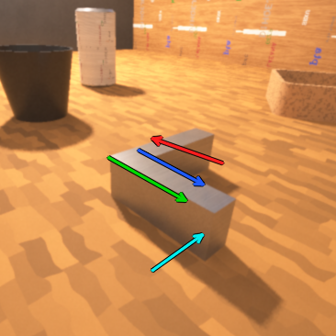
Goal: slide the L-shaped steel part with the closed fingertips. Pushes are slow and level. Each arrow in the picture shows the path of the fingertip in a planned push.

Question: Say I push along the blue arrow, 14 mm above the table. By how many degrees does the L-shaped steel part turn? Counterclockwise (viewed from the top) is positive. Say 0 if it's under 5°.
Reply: -39
